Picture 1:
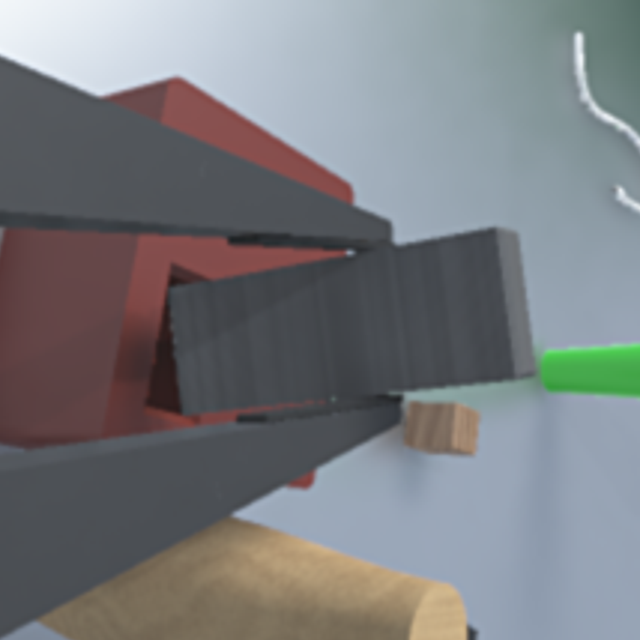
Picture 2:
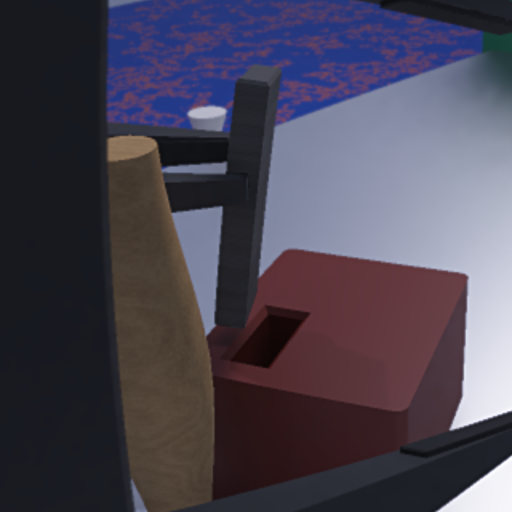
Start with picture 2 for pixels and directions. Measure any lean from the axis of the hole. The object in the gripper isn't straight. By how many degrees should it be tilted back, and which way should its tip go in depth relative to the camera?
4°, tip away from the camera

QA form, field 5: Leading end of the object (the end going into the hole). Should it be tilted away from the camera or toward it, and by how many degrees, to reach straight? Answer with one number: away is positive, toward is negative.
4°

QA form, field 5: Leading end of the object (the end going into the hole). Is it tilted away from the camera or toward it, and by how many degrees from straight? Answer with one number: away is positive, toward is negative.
-4°

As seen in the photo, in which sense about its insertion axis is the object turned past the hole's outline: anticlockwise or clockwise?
anticlockwise

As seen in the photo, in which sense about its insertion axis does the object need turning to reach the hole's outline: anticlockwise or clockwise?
clockwise

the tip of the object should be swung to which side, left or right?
right

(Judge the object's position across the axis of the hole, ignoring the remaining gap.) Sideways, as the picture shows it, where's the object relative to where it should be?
Too far left

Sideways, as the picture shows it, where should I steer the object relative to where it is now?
Further right
